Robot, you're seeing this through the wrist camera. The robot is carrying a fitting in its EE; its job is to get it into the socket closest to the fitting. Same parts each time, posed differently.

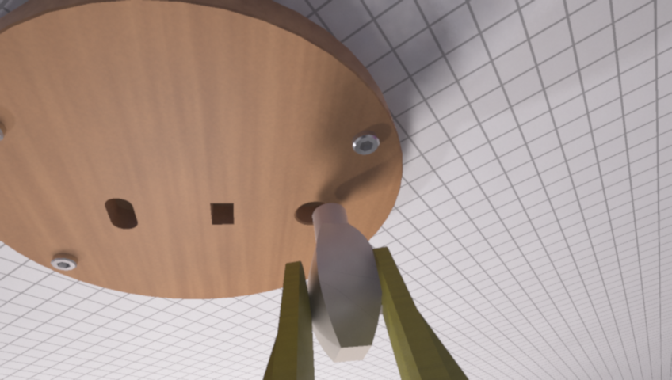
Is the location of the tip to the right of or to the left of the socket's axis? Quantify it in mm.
Right, 4 mm
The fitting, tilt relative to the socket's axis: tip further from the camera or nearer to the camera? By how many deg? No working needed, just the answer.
0 degrees
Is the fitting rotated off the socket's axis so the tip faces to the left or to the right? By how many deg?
0 degrees
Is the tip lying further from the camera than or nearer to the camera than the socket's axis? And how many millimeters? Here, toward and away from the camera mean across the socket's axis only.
Nearer, 4 mm
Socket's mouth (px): (313, 213)

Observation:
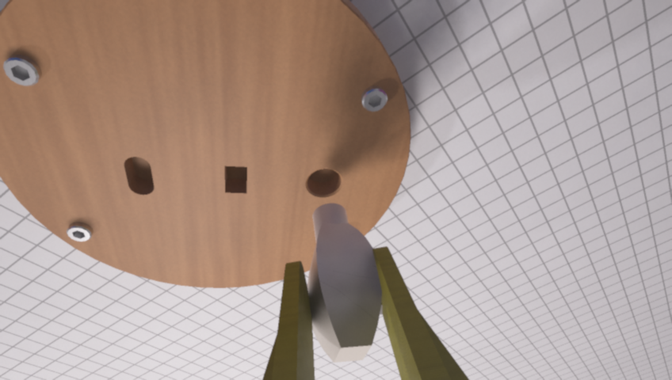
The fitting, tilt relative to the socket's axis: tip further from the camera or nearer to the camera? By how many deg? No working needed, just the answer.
Nearer, 9 degrees
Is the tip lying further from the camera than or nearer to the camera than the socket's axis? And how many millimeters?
Further, 2 mm
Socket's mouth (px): (324, 183)

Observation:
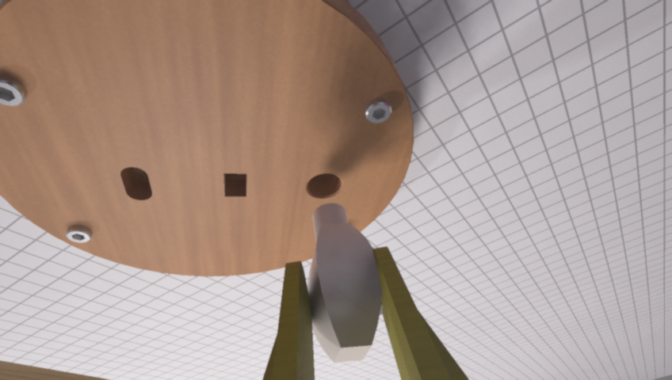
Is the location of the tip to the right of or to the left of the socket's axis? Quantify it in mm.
0 mm
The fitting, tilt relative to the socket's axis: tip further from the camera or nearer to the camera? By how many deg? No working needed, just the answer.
0 degrees
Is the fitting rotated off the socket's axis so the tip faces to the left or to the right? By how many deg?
0 degrees
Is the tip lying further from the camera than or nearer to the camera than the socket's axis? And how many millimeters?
0 mm
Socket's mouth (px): (324, 186)

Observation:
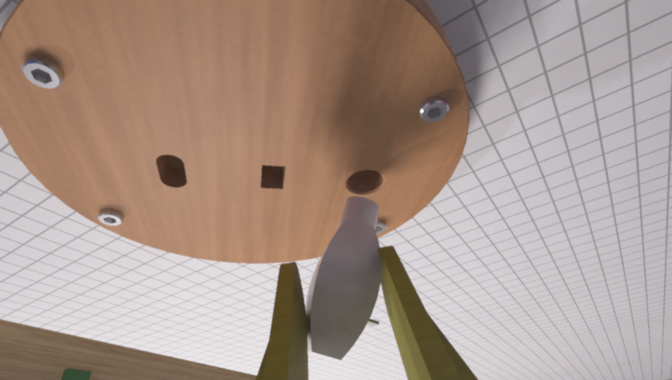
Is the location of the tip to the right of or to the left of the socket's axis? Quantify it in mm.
Left, 1 mm
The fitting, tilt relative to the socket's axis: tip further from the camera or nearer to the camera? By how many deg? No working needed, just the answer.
Nearer, 11 degrees
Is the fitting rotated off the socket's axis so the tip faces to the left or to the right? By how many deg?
Right, 21 degrees
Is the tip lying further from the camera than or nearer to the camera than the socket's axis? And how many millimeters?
Nearer, 1 mm
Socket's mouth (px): (365, 182)
